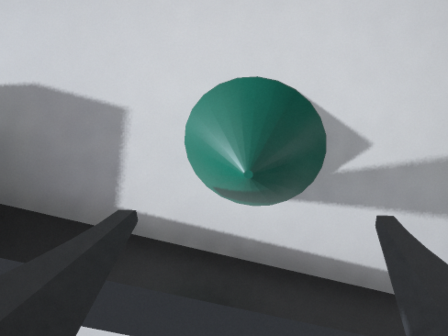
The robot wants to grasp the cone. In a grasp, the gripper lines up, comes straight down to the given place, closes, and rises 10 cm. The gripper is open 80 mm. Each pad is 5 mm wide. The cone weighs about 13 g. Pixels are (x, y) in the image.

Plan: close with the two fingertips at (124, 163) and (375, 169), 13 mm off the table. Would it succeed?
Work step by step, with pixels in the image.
Way in: clear.
The fingers overlap it by 6 mm from their tips.
They meet a corner or a slope.
That's too steep for friction to hold.
Answer: No.
